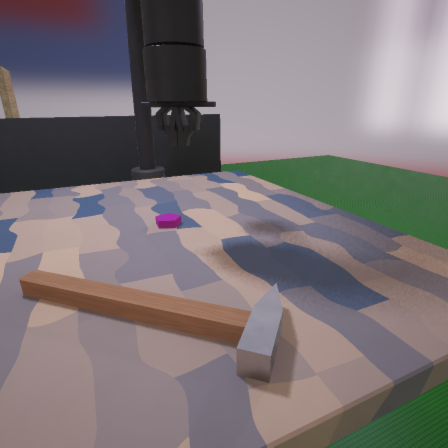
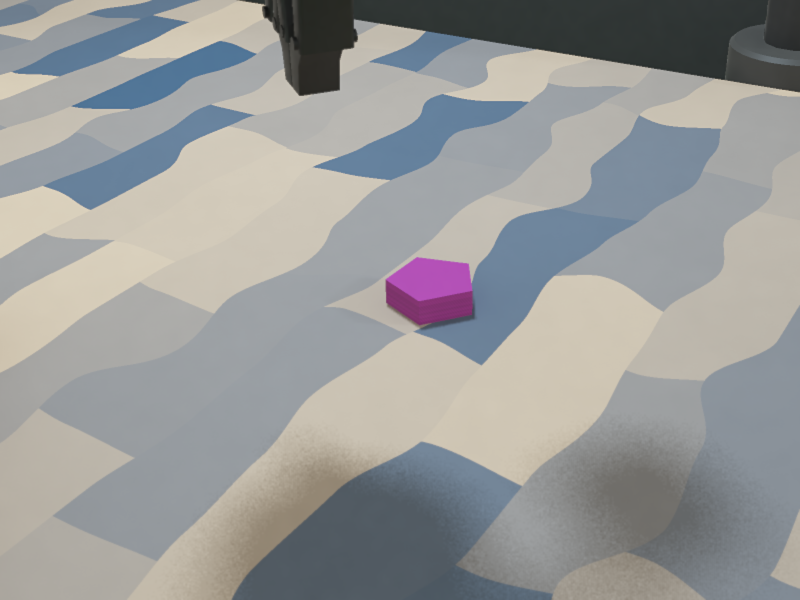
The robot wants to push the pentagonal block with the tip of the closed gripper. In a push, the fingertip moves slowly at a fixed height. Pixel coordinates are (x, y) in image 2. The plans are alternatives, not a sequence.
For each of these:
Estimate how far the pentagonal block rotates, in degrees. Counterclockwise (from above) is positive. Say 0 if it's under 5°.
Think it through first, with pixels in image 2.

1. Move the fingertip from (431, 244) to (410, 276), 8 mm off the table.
Center of mass: (432, 289)
Looking along the push, its line passes 13 mm right of the center of mass.
Pushing on the right turns it counterclockwise.
Answer: 39

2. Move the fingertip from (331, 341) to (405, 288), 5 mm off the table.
Center of mass: (432, 289)
Looking along the push, its line passes 12 mm left of the center of mass.
Pushing on the left turns it clockwise.
Answer: -19

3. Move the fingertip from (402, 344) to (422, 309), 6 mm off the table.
Center of mass: (432, 289)
The line of the push goes through the center of mass.
That leaves almost no lever to turn it.
Answer: 0

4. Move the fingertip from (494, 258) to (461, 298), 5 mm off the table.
Center of mass: (432, 289)
Looking along the push, its line passes 15 mm left of the center of mass.
Pushing on the left turns it clockwise.
Answer: -38
